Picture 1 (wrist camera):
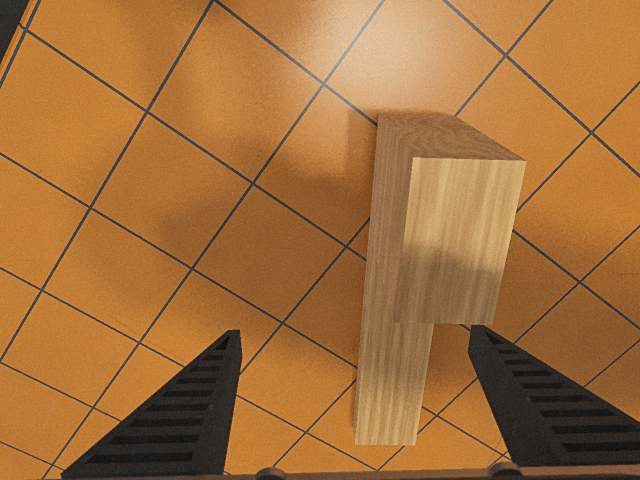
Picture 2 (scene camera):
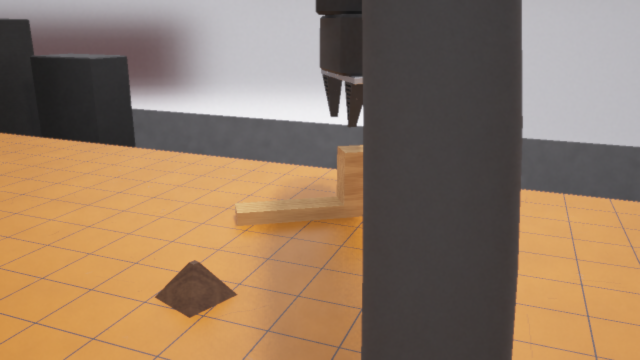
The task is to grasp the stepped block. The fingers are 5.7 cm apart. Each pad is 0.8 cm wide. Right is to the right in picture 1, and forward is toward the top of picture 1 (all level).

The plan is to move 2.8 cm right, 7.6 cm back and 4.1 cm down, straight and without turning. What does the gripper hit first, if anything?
Nothing

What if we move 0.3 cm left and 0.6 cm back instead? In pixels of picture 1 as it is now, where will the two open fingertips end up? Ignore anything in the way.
[232, 363] and [456, 358]

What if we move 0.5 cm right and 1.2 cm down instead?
[265, 317] and [474, 313]

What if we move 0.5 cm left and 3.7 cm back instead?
[230, 453] and [433, 448]
